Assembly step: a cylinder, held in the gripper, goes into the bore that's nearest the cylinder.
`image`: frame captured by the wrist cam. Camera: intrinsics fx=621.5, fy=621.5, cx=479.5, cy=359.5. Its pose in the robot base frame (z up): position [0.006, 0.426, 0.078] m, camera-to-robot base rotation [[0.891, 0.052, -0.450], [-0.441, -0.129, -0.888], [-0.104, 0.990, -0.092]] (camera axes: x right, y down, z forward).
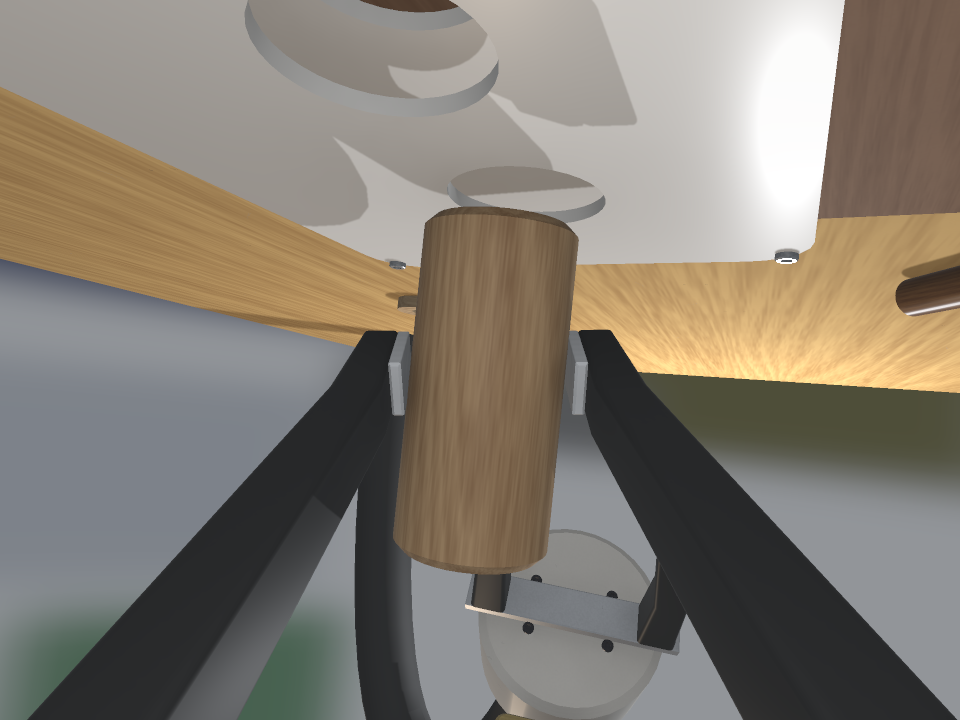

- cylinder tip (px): (502, 224)
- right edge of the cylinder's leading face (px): (569, 230)
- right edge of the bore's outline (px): (604, 206)
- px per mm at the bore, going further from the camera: 1.7
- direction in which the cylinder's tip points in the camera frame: [0.10, -0.99, 0.00]
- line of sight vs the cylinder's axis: 77°
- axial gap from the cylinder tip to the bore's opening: 6.2 mm
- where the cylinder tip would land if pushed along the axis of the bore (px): (505, 195)
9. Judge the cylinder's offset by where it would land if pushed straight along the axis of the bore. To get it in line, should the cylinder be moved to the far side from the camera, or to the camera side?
To the far side from the camera, 1.1 mm.
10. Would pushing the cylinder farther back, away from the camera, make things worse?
No
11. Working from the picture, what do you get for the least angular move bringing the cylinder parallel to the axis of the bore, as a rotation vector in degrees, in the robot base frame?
[-5, 2, 0]
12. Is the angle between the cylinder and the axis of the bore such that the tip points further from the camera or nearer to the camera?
nearer
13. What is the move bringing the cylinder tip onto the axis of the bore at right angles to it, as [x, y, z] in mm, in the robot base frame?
[3.3, -2.8, 0.0]
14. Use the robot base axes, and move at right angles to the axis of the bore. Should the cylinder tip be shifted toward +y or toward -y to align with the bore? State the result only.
-y
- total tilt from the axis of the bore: 5°
